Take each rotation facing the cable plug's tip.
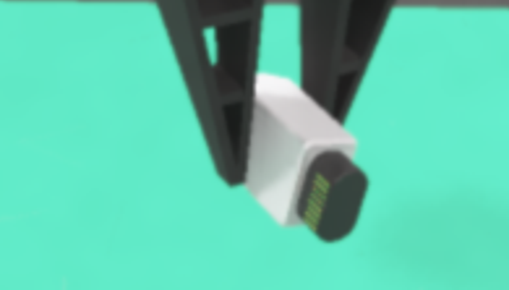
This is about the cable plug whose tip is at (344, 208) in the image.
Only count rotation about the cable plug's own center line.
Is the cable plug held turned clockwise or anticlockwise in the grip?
Clockwise

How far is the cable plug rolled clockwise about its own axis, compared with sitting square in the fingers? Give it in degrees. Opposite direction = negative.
+13.6
